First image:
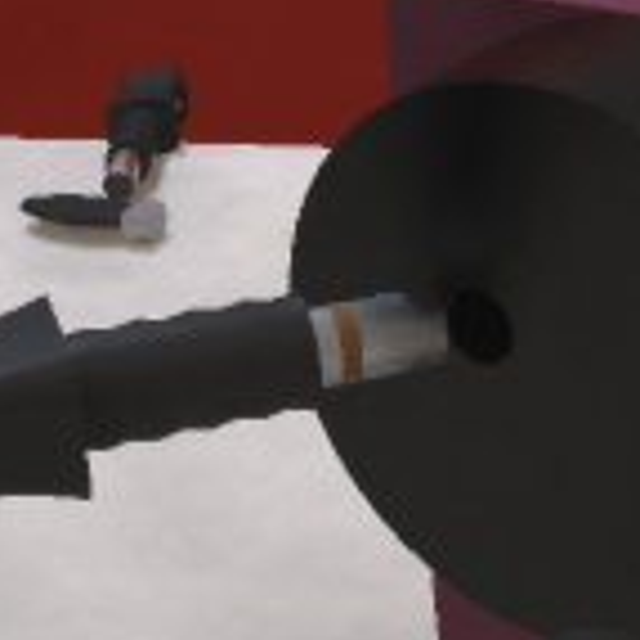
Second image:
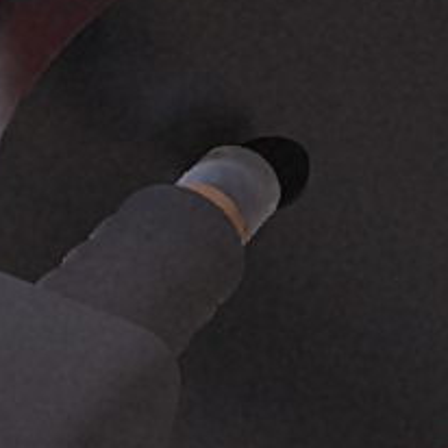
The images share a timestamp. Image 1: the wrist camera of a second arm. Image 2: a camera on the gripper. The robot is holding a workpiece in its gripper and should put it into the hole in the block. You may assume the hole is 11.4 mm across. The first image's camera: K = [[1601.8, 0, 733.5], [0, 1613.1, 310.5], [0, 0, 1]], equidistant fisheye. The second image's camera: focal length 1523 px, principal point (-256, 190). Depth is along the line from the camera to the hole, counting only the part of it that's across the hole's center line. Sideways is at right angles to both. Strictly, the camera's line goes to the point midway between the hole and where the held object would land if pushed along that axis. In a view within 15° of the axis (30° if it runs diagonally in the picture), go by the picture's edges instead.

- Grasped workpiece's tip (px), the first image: (434, 326)
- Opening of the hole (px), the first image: (478, 328)
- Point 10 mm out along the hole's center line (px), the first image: (439, 358)
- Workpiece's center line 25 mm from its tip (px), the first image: (268, 357)
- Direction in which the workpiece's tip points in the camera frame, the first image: [0.85, -0.17, 0.51]
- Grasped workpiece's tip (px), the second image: (237, 184)
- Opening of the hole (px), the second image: (265, 175)
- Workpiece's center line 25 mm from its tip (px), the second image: (159, 265)
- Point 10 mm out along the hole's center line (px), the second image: (283, 218)
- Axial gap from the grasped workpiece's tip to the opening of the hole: 4 mm
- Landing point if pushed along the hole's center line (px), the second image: (231, 166)
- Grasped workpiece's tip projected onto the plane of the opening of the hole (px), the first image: (451, 313)
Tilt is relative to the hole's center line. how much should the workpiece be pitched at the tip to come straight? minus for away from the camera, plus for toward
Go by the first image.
-22.7°
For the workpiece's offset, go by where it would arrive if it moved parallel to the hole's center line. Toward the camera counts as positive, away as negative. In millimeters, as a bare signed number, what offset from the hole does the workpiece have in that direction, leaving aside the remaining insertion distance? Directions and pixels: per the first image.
-3
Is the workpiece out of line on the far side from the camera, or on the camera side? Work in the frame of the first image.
On the far side from the camera, 3 mm.
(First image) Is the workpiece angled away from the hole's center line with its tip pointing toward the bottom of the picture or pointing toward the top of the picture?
Down
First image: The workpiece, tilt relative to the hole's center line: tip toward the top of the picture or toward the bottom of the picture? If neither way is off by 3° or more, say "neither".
Down
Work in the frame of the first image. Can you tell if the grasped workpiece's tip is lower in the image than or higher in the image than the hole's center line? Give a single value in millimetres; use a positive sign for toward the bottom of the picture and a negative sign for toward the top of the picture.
-4
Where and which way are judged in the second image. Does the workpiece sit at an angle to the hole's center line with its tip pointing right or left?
Right
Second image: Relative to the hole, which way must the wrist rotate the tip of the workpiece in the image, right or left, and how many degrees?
Left, 26.7 degrees
